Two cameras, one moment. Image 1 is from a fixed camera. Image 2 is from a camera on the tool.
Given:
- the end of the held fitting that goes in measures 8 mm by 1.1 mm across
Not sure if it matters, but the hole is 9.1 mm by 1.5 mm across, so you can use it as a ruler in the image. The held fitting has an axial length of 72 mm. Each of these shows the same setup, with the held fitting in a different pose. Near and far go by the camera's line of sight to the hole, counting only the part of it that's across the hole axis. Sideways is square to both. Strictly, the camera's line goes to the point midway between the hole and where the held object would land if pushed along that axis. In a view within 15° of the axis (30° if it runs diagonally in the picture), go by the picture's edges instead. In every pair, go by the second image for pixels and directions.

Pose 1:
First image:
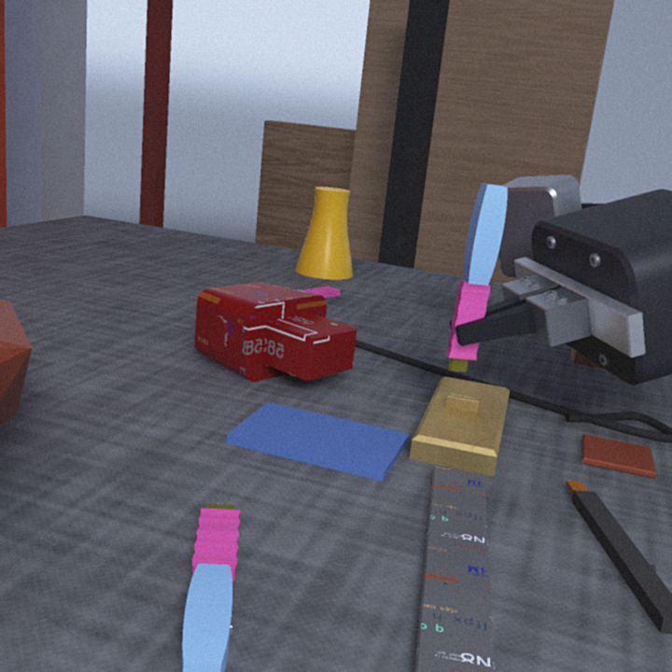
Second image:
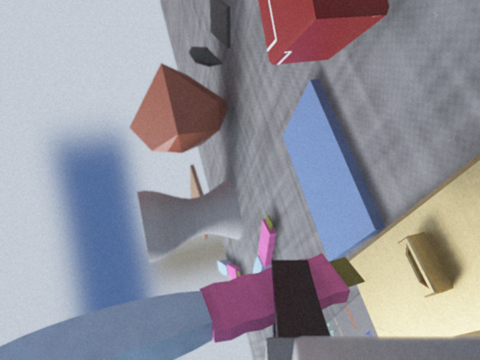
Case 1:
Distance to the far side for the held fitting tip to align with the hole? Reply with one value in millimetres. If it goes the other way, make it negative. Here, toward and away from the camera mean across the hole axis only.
-5.0
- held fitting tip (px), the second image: (354, 270)
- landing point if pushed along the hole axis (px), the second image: (397, 259)

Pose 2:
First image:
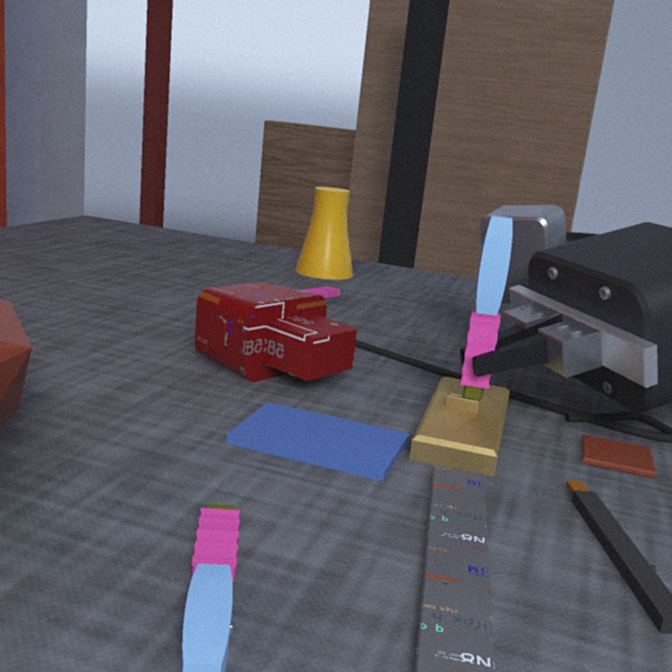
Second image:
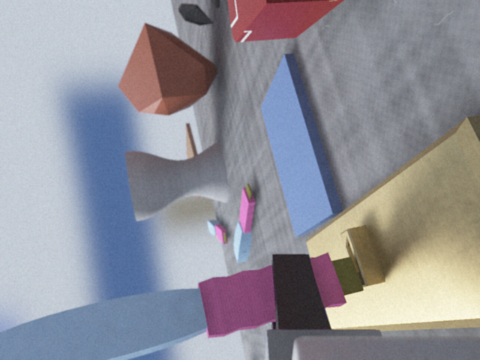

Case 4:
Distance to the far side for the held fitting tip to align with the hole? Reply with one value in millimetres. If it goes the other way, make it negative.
0.2
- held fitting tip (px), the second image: (356, 273)
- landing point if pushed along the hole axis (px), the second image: (357, 273)

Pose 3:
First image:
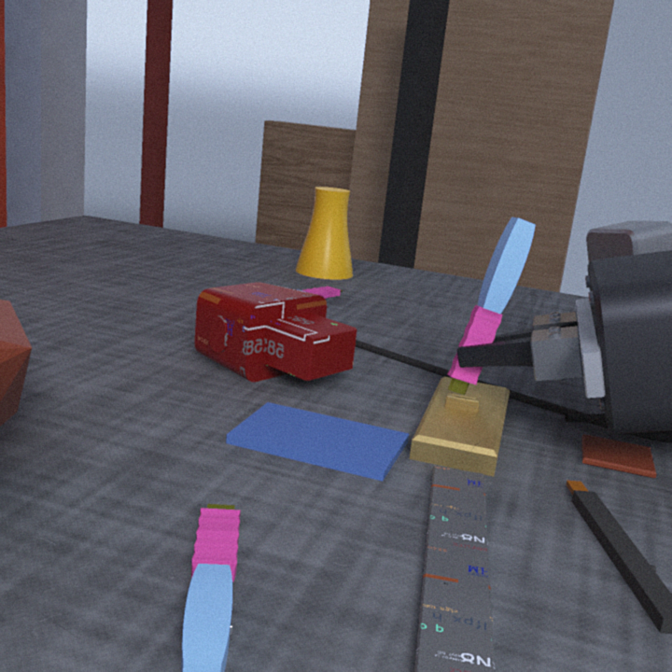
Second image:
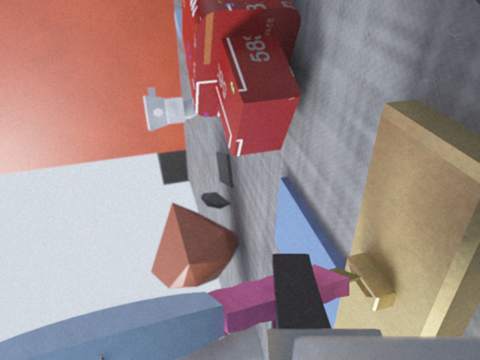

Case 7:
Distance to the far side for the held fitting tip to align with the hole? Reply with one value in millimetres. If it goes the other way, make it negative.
-1.6
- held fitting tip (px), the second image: (348, 274)
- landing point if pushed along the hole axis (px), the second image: (353, 273)

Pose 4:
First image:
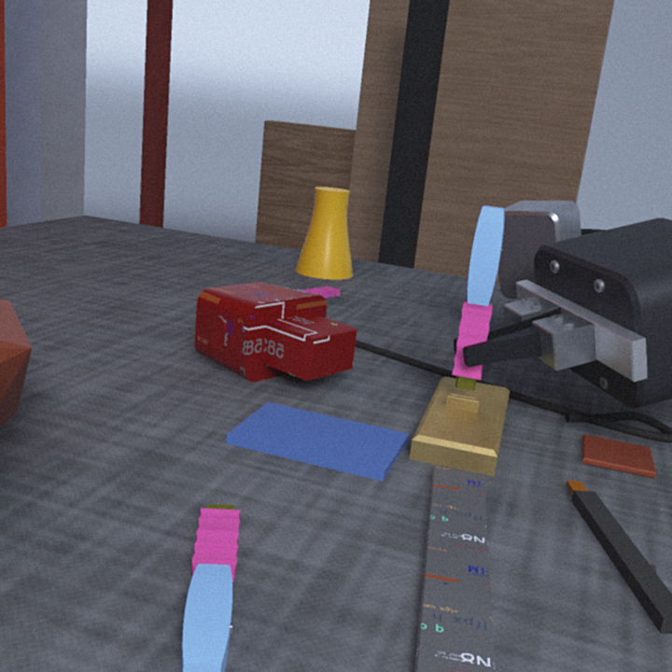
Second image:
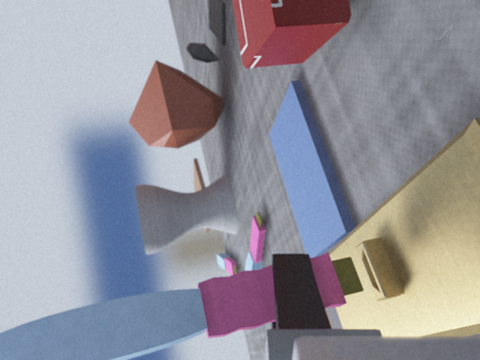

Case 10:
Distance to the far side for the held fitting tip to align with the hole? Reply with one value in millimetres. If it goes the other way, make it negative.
0.1
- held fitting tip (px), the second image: (356, 273)
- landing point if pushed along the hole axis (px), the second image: (369, 270)

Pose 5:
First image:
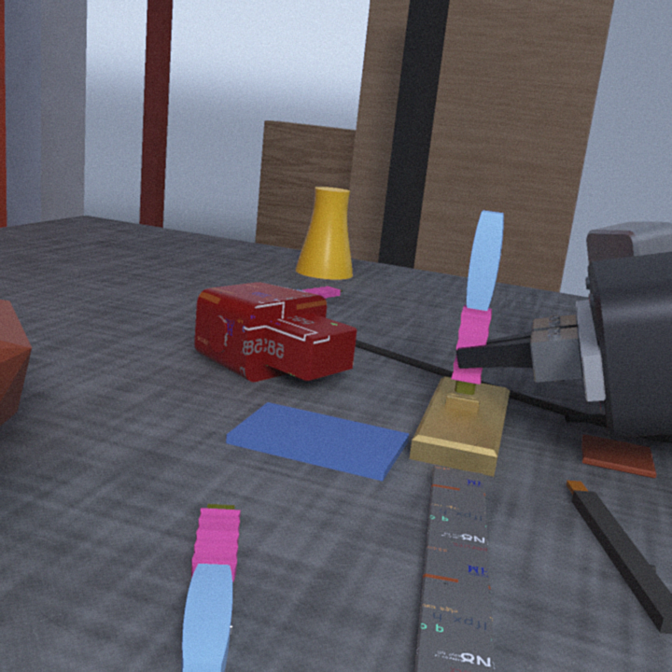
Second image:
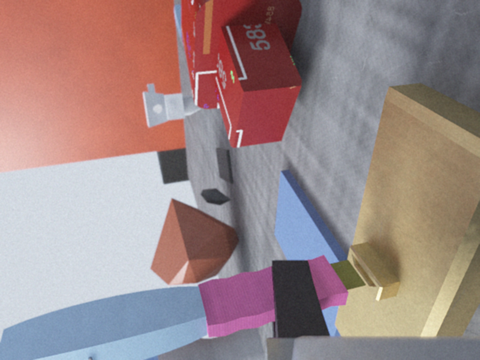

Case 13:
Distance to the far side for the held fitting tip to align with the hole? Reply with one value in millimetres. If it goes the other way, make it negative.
0.0
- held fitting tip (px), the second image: (356, 273)
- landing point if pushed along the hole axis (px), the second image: (362, 272)
